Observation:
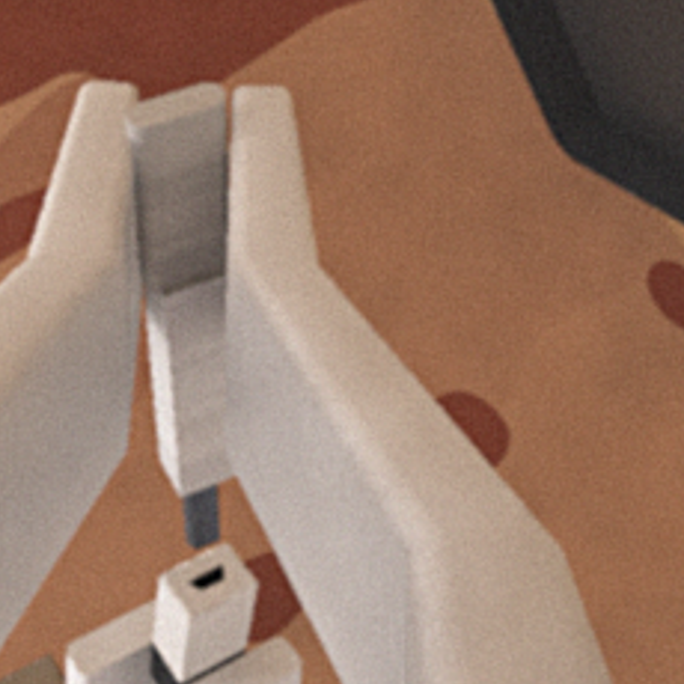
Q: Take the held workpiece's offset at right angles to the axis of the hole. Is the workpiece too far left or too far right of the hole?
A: left
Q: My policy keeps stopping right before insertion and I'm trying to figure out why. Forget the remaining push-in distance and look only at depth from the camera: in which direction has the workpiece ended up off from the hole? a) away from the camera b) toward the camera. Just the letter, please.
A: a
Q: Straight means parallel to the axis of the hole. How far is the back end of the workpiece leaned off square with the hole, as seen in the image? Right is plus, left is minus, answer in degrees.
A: -6.8°
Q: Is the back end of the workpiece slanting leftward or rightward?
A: It slants leftward.
